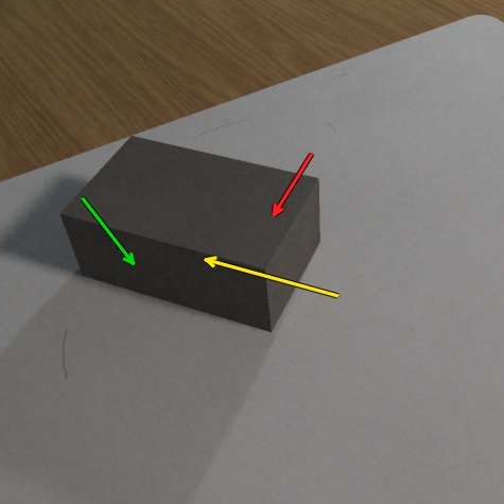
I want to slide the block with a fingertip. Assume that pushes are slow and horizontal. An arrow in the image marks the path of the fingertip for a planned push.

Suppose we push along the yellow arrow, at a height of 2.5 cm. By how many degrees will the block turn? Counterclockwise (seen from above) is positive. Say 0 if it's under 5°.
-13
